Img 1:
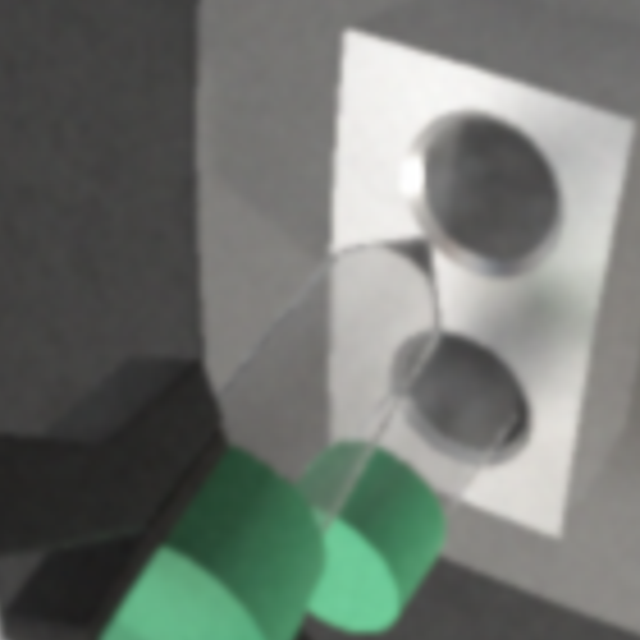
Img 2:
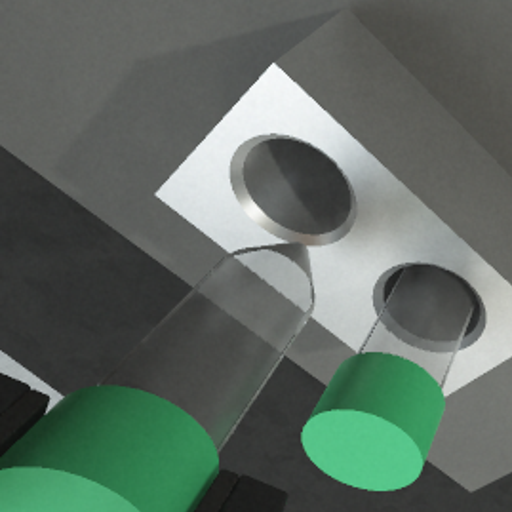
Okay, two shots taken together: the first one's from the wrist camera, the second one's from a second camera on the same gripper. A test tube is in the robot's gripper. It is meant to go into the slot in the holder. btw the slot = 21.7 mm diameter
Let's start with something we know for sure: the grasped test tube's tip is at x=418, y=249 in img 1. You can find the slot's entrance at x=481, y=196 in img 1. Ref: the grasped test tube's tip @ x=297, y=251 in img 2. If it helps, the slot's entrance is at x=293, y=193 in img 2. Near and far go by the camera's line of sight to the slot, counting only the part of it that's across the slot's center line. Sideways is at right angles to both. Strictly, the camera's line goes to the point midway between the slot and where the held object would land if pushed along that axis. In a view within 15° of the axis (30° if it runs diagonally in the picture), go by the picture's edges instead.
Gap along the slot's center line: 5.4 mm
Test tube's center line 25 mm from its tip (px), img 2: x=243, y=317
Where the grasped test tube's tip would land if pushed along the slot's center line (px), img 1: x=437, y=232
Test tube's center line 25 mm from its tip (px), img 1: x=349, y=345
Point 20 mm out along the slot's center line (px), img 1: x=409, y=262
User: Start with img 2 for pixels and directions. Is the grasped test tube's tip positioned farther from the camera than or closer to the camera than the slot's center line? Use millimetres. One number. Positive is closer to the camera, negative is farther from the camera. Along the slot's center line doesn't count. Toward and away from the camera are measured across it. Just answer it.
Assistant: -7.1
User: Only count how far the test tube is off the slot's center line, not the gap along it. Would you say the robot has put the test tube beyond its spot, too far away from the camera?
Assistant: Yes
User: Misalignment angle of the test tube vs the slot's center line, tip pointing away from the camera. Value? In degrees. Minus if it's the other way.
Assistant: 9
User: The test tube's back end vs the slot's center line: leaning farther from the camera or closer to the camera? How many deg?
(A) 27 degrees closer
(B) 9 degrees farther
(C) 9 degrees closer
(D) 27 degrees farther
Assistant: C
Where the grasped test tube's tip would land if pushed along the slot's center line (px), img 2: x=309, y=237
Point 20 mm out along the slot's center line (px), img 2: x=243, y=249
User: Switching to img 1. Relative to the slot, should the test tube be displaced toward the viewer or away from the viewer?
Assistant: Toward the viewer
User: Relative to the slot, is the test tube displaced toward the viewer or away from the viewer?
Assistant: Away from the viewer
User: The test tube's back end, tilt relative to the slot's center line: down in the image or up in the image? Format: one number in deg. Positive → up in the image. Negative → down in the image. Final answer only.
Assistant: -6
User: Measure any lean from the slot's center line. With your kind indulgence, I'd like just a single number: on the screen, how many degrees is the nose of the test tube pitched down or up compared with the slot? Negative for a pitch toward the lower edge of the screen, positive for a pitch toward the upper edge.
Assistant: +6°
